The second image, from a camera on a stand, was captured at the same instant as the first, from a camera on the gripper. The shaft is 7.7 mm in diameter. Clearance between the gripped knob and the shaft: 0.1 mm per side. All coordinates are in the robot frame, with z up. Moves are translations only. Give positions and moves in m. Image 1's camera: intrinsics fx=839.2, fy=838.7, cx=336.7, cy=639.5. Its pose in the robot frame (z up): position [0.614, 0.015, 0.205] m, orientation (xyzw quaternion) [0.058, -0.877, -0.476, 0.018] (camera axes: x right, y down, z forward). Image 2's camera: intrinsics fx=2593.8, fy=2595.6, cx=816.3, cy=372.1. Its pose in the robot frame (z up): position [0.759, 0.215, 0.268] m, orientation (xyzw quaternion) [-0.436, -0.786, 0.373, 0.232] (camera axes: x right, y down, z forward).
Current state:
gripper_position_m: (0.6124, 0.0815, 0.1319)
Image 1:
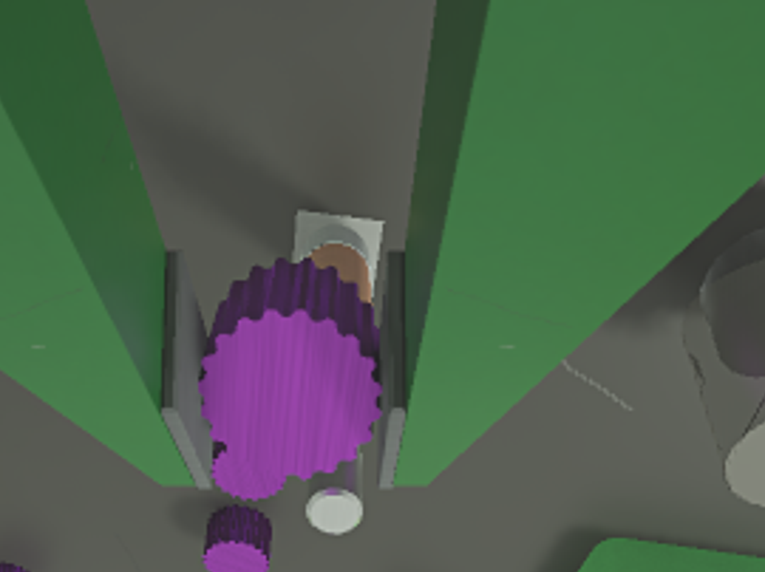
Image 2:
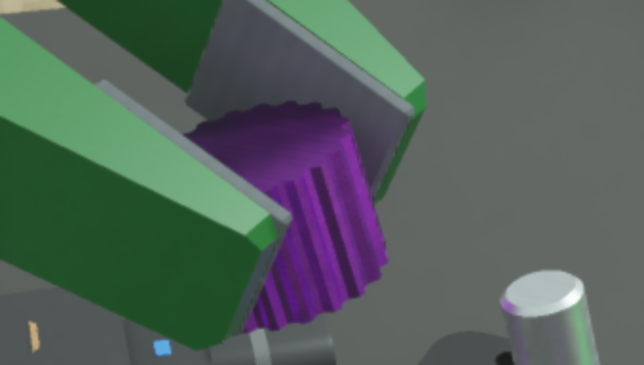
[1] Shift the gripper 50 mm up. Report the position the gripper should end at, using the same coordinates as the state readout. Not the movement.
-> (0.6124, 0.0815, 0.1819)
